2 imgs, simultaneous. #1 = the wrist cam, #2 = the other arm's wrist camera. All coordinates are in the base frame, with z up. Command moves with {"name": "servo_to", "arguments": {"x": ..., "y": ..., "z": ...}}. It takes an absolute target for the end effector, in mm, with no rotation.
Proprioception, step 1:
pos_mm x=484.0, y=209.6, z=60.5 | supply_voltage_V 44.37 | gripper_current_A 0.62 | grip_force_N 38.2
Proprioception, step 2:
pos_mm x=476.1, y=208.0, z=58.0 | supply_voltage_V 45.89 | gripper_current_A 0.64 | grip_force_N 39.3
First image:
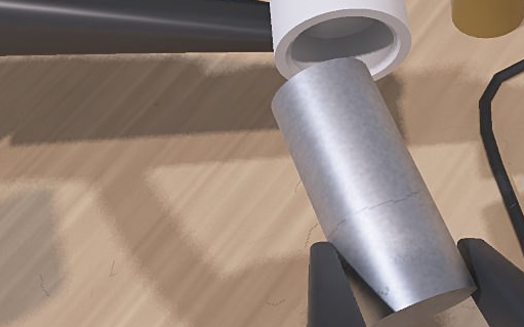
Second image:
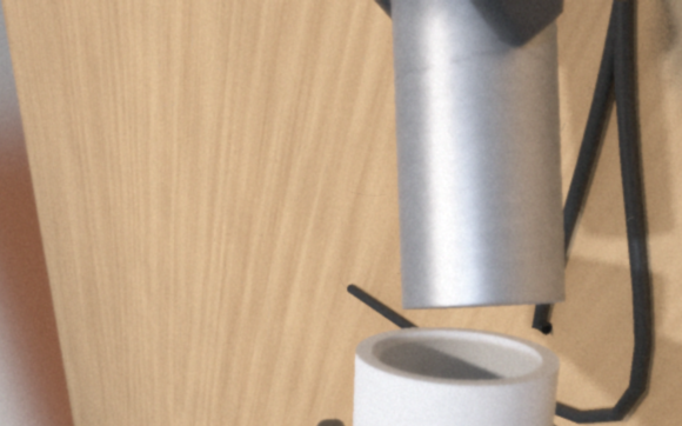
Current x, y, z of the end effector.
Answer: x=476.1, y=208.0, z=58.0

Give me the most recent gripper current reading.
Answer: 0.64 A

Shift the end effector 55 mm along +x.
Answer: {"name": "servo_to", "arguments": {"x": 531.1, "y": 208.0, "z": 58.0}}

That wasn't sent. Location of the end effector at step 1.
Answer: x=484.0, y=209.6, z=60.5
